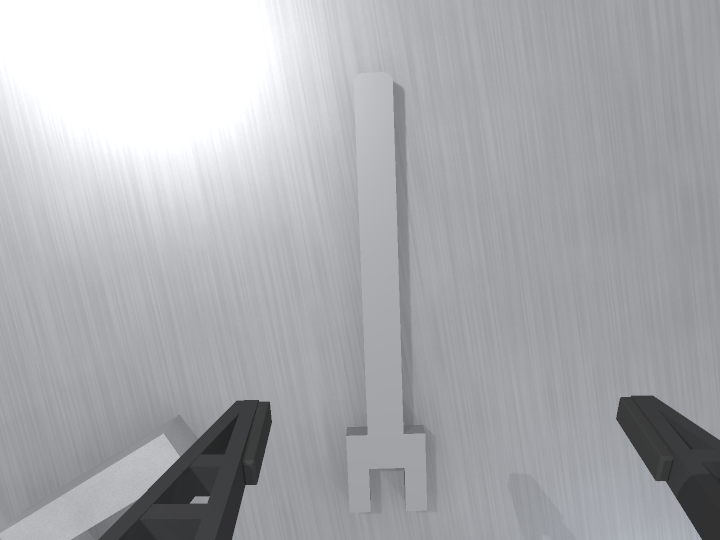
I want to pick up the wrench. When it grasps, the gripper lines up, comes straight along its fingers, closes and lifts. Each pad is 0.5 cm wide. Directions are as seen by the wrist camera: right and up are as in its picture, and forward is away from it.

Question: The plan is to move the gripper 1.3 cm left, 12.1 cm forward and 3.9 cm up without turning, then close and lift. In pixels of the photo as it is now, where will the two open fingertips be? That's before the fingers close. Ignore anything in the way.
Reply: [285, 241] and [449, 238]

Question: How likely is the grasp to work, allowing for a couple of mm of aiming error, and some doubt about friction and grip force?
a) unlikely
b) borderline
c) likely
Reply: c
